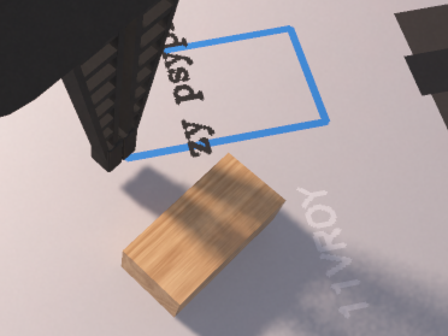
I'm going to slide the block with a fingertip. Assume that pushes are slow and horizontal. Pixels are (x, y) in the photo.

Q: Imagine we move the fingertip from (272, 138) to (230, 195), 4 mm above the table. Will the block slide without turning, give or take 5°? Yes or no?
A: Yes
